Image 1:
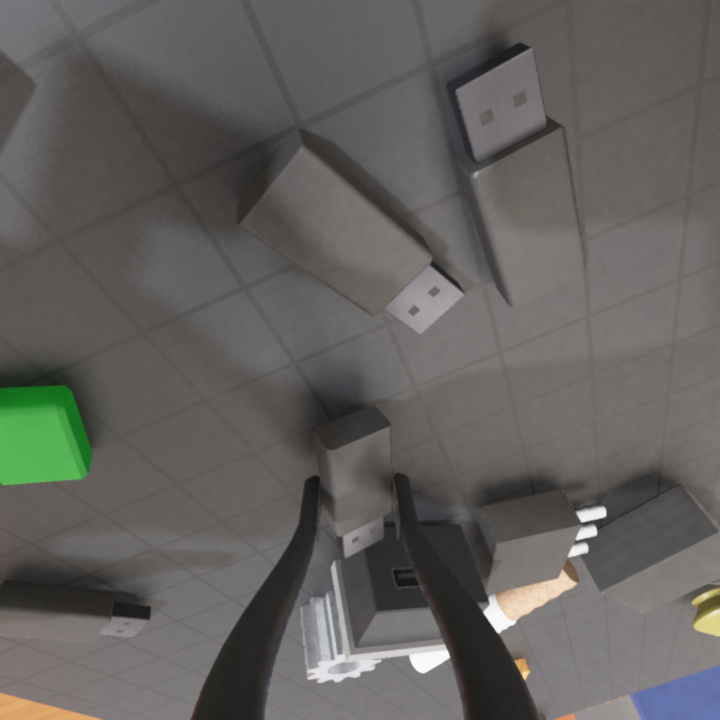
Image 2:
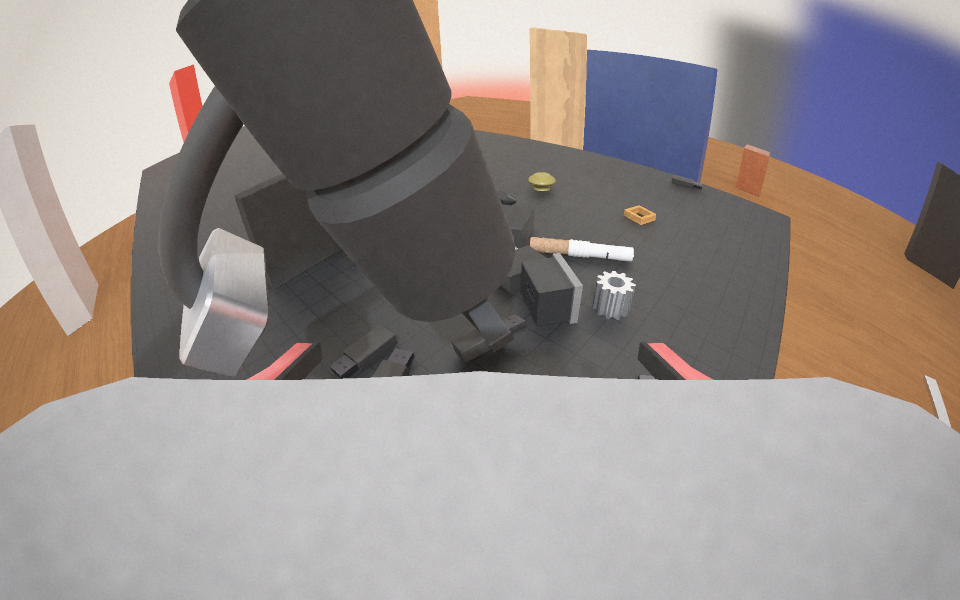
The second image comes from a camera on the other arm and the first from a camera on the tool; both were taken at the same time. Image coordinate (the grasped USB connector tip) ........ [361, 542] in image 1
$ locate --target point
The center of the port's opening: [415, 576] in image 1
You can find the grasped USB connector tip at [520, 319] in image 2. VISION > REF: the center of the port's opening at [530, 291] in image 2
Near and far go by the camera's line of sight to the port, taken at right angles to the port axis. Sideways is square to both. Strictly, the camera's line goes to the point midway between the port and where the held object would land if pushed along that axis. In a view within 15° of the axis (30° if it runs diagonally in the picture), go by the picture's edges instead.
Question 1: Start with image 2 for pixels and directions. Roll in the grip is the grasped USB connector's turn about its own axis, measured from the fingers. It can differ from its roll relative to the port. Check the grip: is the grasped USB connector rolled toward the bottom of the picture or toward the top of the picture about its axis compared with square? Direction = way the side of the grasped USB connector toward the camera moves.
Up
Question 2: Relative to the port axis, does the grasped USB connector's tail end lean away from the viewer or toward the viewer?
Toward
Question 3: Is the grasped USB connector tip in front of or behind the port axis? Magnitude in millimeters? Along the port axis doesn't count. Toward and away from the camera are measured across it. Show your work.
Image 2: tip at [520, 319], port at [530, 291]
Image 1: tip at [361, 542], port at [415, 576]
Let g be the gap along the axis, d the offset away from image 2's camera, and s the offset downward in image 2
s ≈ 15.7 mm
In image 2 it looks 8.2 mm out along the axis: 0.97 g + 0.26 d - 0.01 s = 8.2
In image 1 it looks -1.6 mm out along the axis: 0.57 g + 0.82 d + 0.05 s = -1.6
Solving: g = 11.5 mm, d = -10.9 mm
Answer: In front, 10.9 mm
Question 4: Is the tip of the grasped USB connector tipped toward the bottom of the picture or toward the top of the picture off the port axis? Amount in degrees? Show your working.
Tip at [520, 319]
30 mm back along its center line: [476, 342]
If it were straight, that would be at [470, 328]
The difference has a component of 14.5 px toward the bottom of the picture
At about 1.76 px/mm, that's 14.5 / 1.76 = 8.2 mm
Its tail end leans asin(8.2 / 30) = 16° that way, so its tip points toward the top of the picture
Answer: Up, 16°
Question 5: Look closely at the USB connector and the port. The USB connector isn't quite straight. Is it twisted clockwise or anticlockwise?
anticlockwise
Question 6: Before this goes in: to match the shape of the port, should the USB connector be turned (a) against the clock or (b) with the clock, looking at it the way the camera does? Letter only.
b
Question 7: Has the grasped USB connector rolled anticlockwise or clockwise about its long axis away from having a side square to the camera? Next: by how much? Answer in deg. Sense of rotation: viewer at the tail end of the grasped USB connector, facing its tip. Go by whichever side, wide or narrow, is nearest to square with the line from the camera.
Clockwise, 30°
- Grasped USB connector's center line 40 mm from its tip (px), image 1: [352, 432]
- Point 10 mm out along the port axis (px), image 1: [426, 558]
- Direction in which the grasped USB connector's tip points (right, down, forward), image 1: [0.05, 0.82, 0.58]
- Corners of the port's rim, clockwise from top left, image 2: [527, 282], [534, 294], [533, 301], [527, 289]
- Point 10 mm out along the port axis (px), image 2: [515, 294]
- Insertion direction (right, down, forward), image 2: [0.98, -0.16, 0.13]
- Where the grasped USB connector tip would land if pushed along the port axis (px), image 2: [539, 316]
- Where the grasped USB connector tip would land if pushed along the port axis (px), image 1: [350, 564]
